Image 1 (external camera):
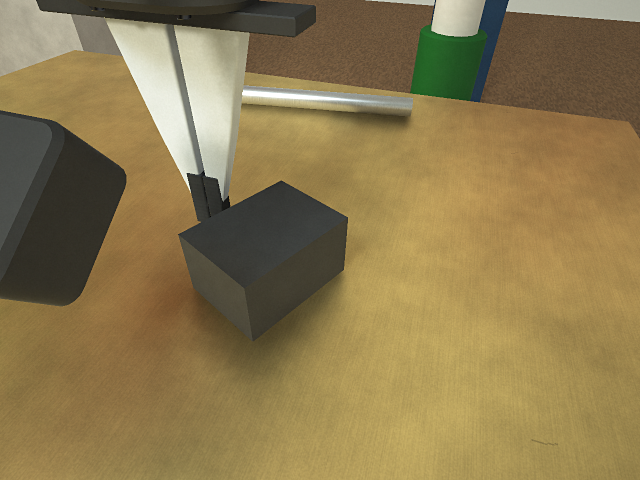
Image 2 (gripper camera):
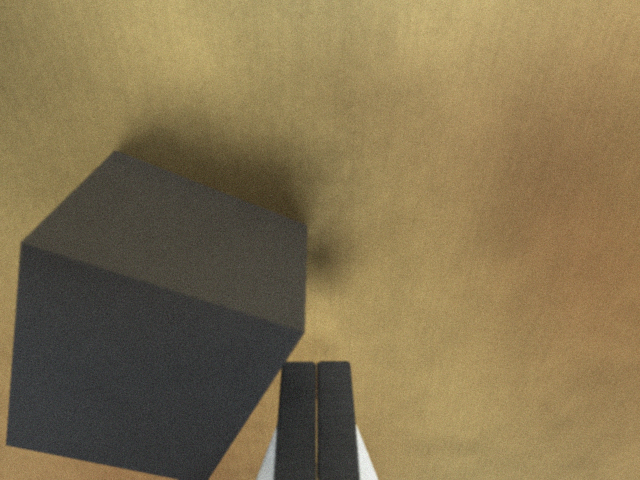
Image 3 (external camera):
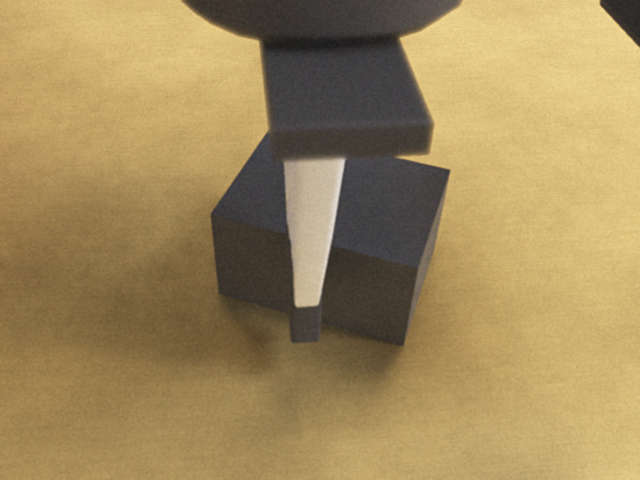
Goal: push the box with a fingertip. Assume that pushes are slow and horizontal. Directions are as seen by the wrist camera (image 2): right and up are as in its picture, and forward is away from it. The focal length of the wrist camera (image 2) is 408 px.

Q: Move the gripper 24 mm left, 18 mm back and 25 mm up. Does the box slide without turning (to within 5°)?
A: No.

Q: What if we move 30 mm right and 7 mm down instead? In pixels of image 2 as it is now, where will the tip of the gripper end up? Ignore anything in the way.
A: (431, 396)

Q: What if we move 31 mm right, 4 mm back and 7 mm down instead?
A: (440, 401)

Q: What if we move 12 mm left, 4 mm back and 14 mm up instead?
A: (268, 320)
